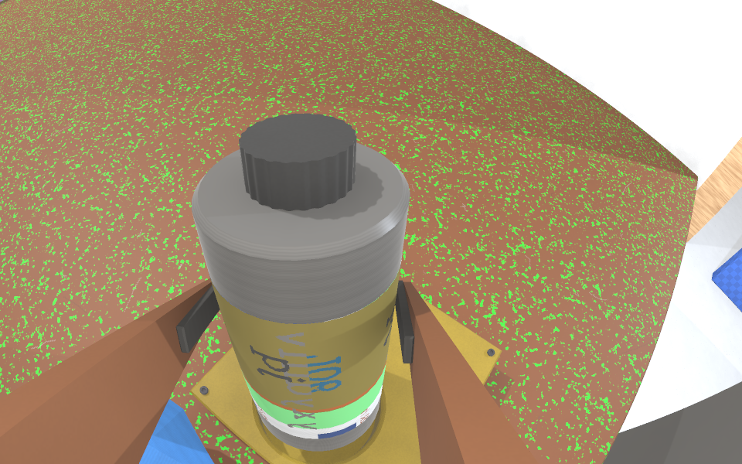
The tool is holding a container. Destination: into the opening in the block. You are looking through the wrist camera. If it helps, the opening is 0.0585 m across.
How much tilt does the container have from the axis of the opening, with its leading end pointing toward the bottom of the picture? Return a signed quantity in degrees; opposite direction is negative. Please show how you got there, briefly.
Leading end at (317, 395)
50 mm back along its center line: (310, 329)
If it were straight, that would be at (321, 363)
The difference has a component of 34.7 px toward the top of the picture
At about 2.73 px/mm, that's 34.7 / 2.73 = 12.7 mm
Its rear end leans asin(12.7 / 50) = 15° that way, so its leading end points toward the bottom of the picture
So: 15
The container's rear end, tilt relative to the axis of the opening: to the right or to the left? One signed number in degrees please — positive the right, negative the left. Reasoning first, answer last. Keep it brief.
Leading end at (317, 395)
50 mm back along its center line: (310, 329)
If it were straight, that would be at (321, 363)
The difference has a component of 13.0 px to the left
At about 2.94 px/mm, that's 13.0 / 2.94 = 4.4 mm
Its rear end leans asin(4.4 / 50) = 5° that way, so its leading end points to the right
So: -5
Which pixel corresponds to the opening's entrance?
(319, 401)
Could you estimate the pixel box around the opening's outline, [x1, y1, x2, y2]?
[256, 344, 381, 463]
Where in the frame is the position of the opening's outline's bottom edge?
(316, 463)
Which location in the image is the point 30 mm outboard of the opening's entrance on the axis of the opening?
(321, 386)
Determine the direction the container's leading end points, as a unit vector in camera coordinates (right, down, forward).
[-0.06, 0.78, 0.62]
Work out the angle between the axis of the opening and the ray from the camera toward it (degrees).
12 degrees
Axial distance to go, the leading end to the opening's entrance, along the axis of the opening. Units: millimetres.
Unclear from nearly end-on: probably 0 to 15 mm. A side view would settle it.
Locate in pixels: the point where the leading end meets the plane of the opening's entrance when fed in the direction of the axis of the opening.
(317, 399)
